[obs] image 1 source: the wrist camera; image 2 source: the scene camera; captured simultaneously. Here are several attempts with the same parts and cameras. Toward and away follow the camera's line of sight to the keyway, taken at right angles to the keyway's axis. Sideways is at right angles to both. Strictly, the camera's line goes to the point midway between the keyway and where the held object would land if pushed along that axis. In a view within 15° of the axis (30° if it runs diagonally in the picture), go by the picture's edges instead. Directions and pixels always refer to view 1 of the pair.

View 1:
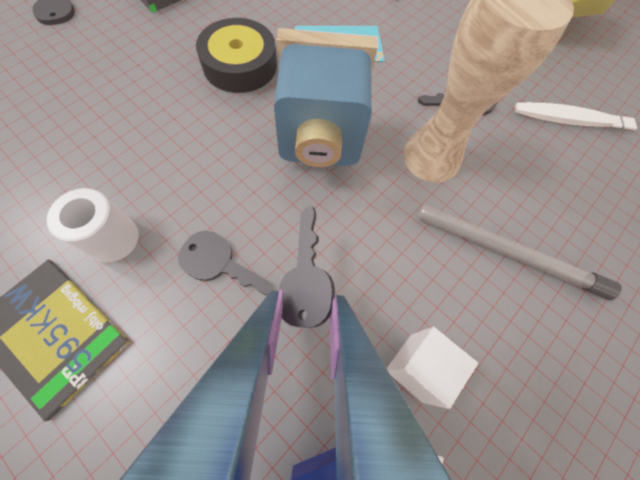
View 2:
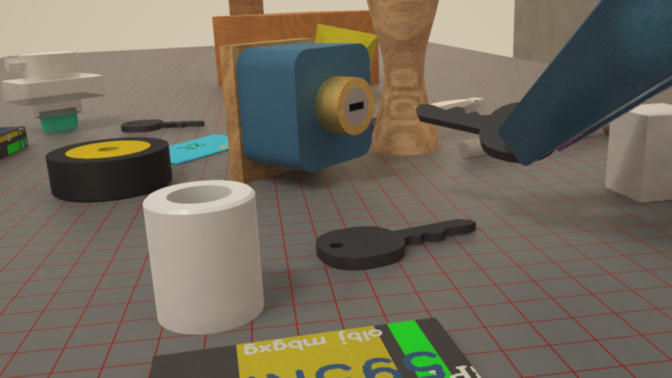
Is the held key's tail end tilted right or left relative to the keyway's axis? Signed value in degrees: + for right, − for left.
0.6
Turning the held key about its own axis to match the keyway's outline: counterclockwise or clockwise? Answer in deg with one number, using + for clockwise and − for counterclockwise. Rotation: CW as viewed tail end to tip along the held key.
28.7
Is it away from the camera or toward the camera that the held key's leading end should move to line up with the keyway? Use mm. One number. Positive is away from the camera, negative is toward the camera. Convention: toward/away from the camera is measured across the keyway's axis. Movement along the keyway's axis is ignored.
1.2
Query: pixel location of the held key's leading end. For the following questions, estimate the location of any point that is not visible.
(310, 207)
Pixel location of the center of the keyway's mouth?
(318, 153)
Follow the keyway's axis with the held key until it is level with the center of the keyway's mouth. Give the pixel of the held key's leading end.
(314, 151)
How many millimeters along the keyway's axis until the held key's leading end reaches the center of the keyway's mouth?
29.0 mm

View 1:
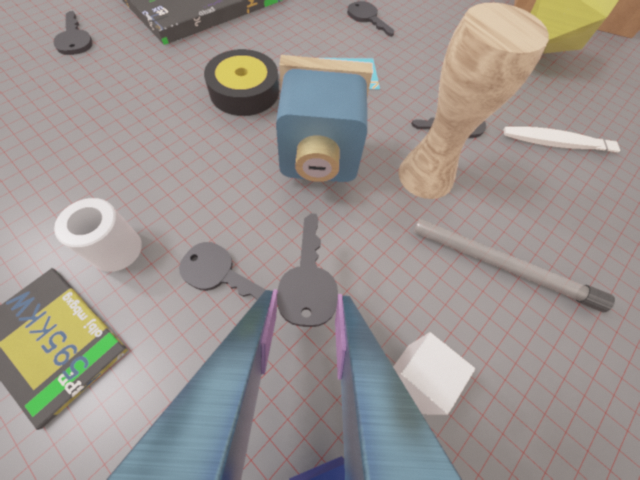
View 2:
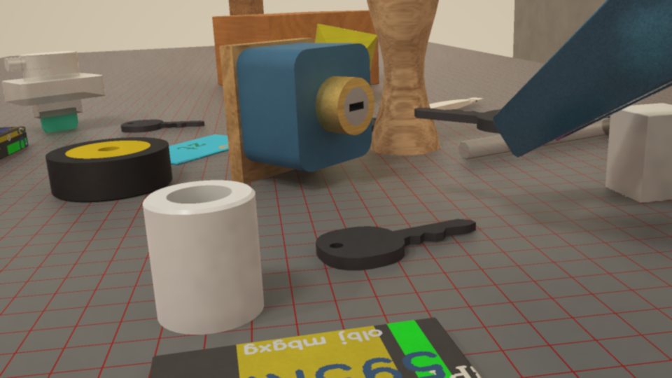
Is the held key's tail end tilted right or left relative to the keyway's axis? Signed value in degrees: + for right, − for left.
0.0
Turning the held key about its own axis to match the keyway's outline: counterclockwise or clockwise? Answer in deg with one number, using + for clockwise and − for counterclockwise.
0.0
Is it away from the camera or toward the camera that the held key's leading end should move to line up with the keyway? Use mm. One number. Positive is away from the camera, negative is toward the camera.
0.0
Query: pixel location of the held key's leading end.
(313, 214)
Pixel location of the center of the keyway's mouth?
(317, 168)
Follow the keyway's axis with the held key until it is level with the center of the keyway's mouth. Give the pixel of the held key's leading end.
(317, 168)
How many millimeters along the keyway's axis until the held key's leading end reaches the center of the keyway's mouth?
27.0 mm

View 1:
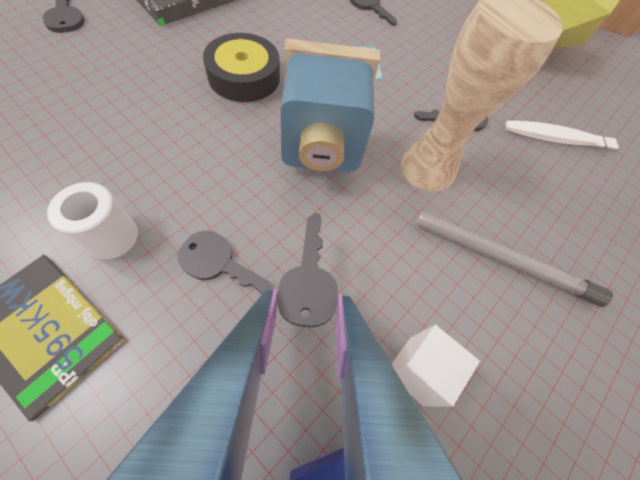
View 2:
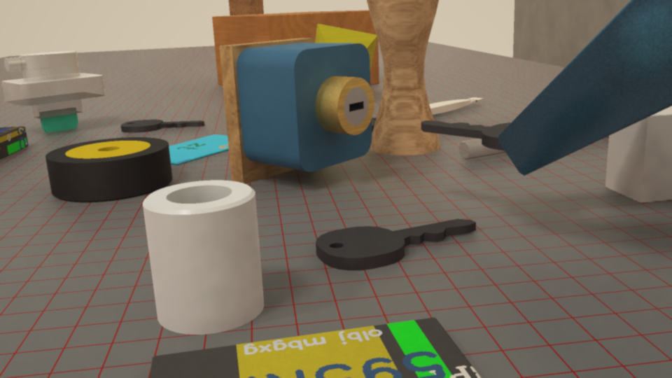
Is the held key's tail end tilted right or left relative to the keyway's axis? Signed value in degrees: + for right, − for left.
-2.3
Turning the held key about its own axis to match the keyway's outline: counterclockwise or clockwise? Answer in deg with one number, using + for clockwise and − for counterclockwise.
1.9
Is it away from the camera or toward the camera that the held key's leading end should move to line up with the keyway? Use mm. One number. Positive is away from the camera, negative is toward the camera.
-4.3
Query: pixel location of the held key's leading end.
(317, 214)
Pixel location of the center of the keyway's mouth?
(321, 156)
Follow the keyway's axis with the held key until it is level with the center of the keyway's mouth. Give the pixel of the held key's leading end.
(320, 162)
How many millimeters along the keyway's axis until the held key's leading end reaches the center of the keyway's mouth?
29.7 mm

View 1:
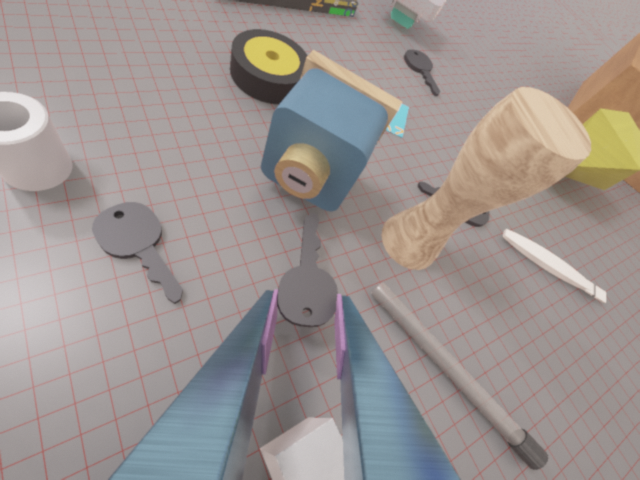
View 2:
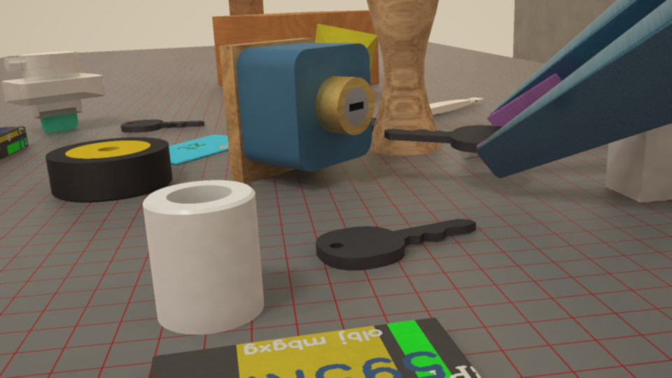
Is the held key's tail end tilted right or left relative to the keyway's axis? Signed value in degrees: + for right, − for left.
20.6
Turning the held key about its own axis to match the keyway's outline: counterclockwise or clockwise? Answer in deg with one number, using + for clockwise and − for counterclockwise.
4.4
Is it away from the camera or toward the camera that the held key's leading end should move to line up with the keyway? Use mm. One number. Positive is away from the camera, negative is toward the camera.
-11.5
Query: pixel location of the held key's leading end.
(313, 214)
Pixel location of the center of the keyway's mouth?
(297, 180)
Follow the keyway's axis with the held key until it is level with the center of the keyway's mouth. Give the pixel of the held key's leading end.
(316, 210)
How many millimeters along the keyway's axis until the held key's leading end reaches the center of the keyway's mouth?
2.9 mm
